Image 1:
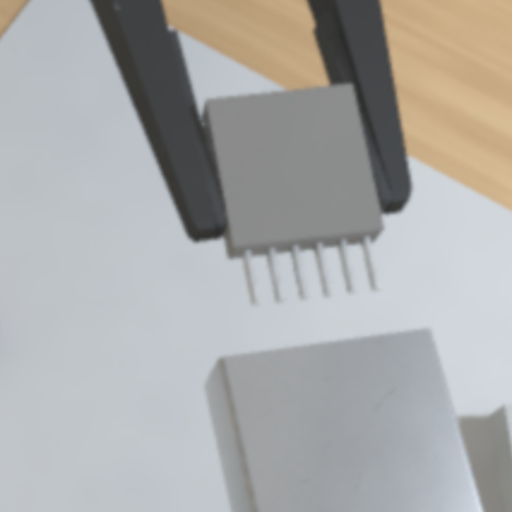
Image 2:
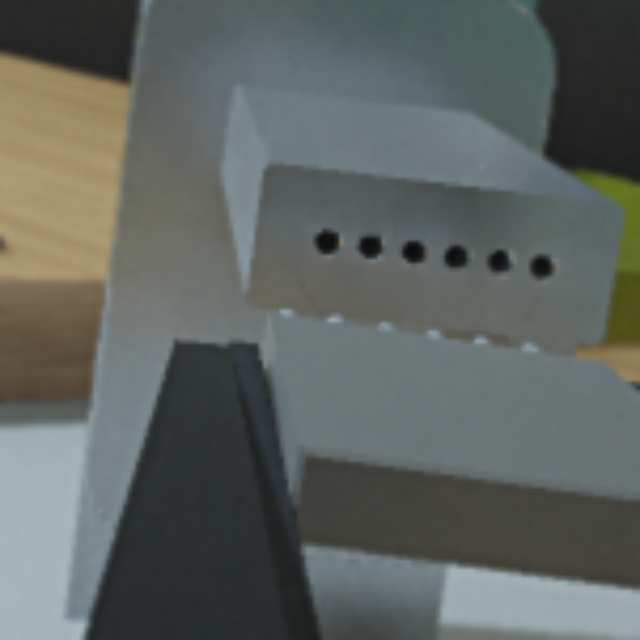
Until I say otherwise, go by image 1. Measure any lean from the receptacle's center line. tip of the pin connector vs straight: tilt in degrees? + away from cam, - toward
+2.7°
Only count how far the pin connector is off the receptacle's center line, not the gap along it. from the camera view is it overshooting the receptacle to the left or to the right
to the right
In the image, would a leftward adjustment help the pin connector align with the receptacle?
Yes
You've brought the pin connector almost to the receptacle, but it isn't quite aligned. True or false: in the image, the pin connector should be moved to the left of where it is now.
True
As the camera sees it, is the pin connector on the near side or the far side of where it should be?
the far side
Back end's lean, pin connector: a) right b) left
a
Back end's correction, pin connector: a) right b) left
b
